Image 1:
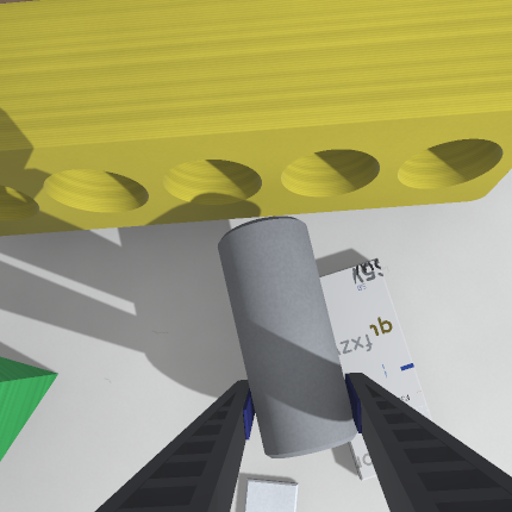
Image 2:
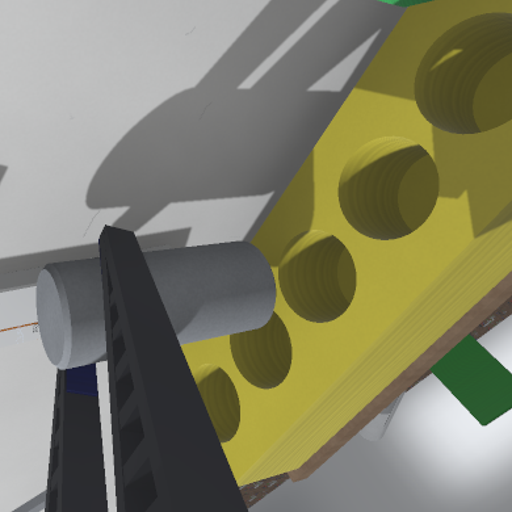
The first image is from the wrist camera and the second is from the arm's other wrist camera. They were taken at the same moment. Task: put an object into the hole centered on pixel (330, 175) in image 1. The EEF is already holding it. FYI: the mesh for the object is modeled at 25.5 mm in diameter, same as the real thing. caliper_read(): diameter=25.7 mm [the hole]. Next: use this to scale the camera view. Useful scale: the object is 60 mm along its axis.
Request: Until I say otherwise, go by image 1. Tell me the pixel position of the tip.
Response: (261, 234)
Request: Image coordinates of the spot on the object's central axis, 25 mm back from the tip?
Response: (282, 320)
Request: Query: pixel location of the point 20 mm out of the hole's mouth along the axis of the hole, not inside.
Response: (335, 250)
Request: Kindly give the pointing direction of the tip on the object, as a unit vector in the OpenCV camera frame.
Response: [-0.23, -0.97, 0.08]
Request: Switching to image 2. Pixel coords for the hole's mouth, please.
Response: (258, 345)
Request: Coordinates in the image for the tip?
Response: (248, 283)
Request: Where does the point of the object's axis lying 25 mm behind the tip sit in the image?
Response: (174, 296)
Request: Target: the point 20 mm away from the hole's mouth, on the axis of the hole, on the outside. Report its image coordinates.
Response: (209, 351)
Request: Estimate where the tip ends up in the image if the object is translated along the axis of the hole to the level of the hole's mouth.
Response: (276, 283)
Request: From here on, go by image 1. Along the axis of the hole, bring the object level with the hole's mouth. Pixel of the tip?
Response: (259, 194)
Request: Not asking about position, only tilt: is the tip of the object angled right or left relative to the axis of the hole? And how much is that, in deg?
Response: 10° left
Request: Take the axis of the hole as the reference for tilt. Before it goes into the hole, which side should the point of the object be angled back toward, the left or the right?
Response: It should be angled back toward the right.
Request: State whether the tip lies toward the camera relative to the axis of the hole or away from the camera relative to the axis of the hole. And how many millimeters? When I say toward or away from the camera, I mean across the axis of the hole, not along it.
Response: 7.8 mm away
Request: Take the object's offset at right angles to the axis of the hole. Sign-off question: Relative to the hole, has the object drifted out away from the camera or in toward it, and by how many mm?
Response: Out away from the camera, 7.8 mm
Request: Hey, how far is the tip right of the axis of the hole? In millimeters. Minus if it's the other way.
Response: -19.4
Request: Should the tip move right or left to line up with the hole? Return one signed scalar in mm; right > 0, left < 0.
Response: 19.4
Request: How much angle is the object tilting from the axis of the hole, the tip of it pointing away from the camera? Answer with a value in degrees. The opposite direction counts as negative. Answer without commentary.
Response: 0
